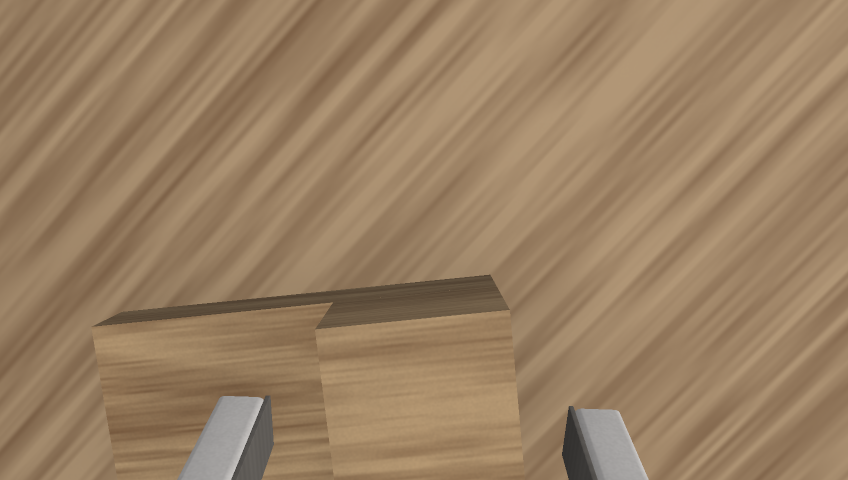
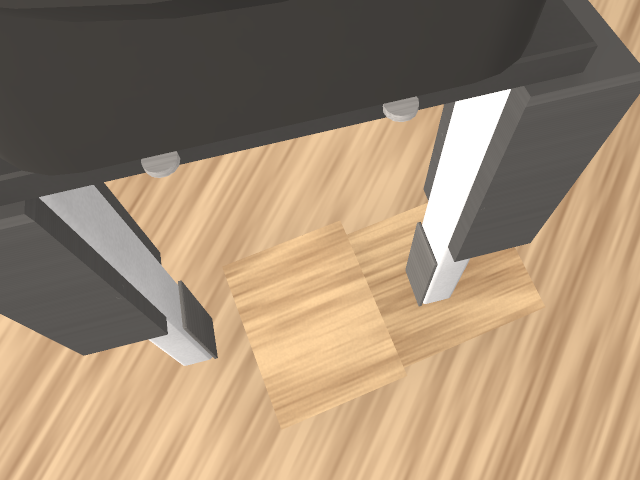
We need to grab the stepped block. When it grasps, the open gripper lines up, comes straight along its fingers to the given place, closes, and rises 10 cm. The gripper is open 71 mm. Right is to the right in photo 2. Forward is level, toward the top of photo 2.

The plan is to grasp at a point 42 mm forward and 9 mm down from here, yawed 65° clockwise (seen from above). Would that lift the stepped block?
No
